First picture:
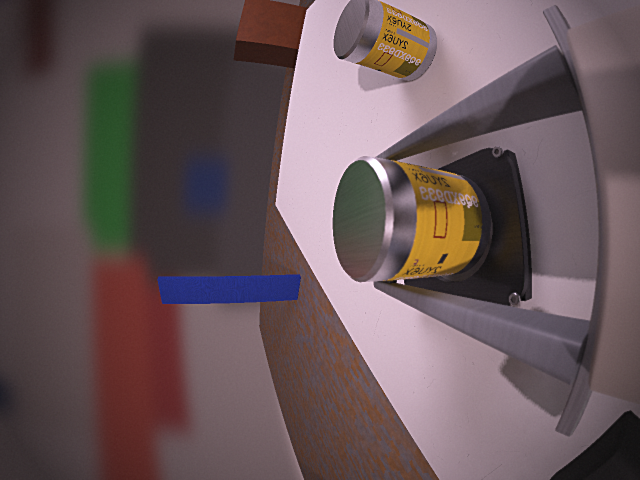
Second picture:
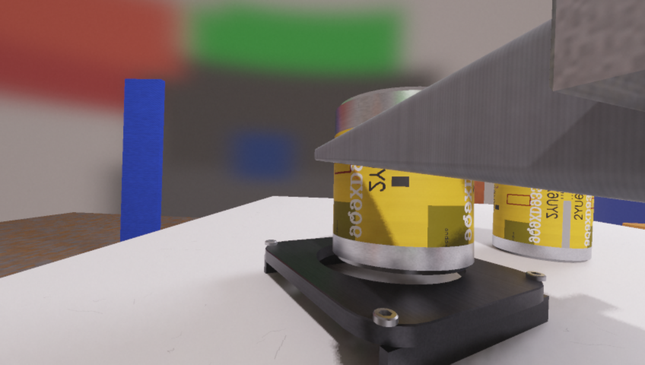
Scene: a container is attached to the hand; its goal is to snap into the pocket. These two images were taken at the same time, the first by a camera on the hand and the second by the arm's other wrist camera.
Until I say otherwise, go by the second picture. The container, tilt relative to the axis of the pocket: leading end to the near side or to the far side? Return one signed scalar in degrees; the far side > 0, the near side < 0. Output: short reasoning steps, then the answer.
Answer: If it were straight, the container would be seen about 75° from end-on
It's seen about 78° from end-on
Its tail end leans 78 - 75 = 3° to the far side, so its leading end points to the near side
Final answer: -3
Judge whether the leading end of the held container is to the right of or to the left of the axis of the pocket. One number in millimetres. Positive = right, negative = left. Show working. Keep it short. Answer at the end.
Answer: Leading end at [398, 256], pocket at [386, 257]
Gap along the axis ≈ 1.5 mm
Pushed straight in, it lands at [398, 260]
Its miss has a component of 12.2 px right
Scale that way ≈ 2.37 px/mm
Offset = 12.2 / 2.37 = 5.1 mm
Final answer: +5.1
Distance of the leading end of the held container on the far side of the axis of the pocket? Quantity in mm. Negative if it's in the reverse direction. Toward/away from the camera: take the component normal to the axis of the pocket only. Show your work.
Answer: The second picture: leading end at [398, 256], pocket at [386, 257]
The first picture: leading end at [453, 224], pocket at [448, 229]
Let g be the gap along the axis, d the offset away from the second picture's camera, and s the offset to the right in the second picture
s ≈ 5.1 mm
In the second picture it looks 0.9 mm out along the axis: 0.97 g + 0.26 d - 0.01 s = 0.9
In the first picture it looks -3.0 mm across the axis (down is positive): -0.56 d - 0.83 s = -3.0
Solving: g = 1.6 mm, d = -2.2 mm
Final answer: -2.2
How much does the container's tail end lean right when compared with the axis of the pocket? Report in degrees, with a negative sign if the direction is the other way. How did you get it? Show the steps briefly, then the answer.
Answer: Leading end at [398, 256]
30 mm back along its center line: [399, 187]
If it were straight, that would be at [401, 187]
The difference has a component of 1.8 px left
At about 2.4 px/mm, that's 1.8 / 2.4 = 0.8 mm
Its tail end leans asin(0.8 / 30) = 2° that way, so its leading end points right
Final answer: -2
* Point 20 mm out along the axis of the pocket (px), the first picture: [425, 228]
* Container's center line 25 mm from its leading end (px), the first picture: [421, 222]
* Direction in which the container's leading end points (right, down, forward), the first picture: [0.95, 0.01, 0.32]
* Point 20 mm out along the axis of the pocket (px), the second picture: [388, 212]
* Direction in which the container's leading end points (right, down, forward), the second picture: [-0.02, 1.00, -0.04]
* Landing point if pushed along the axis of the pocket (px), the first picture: [454, 224]
